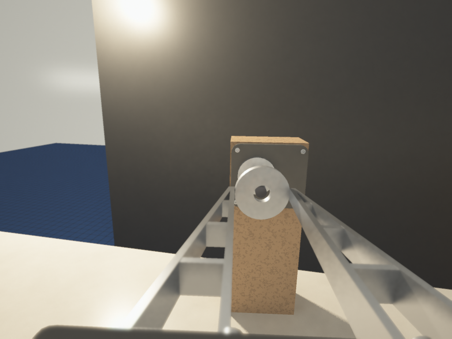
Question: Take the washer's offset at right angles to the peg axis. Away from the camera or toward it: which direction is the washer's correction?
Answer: Away from the camera.
